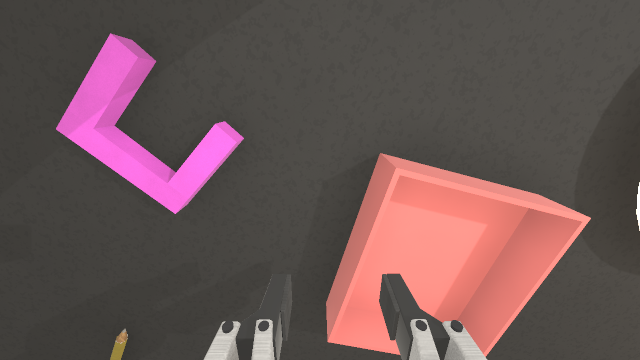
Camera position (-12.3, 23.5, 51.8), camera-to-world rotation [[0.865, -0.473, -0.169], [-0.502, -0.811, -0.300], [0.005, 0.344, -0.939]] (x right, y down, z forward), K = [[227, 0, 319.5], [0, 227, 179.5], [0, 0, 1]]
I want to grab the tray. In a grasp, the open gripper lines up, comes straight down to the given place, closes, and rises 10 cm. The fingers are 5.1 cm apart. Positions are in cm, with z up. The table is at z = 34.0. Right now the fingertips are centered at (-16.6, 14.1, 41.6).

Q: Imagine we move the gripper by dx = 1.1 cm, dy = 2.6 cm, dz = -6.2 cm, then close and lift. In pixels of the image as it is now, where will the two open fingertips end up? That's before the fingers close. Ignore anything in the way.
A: (294, 198) and (359, 198)

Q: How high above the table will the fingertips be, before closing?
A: 1.4 cm

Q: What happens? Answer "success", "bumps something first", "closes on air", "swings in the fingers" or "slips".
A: bumps something first

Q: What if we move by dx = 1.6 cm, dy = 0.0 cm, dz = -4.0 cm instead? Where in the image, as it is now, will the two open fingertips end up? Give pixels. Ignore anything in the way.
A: (316, 236) and (386, 236)

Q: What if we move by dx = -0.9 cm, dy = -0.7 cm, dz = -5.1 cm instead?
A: (294, 247) and (357, 247)

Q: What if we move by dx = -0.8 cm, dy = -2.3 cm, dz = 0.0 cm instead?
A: (300, 318) and (384, 318)
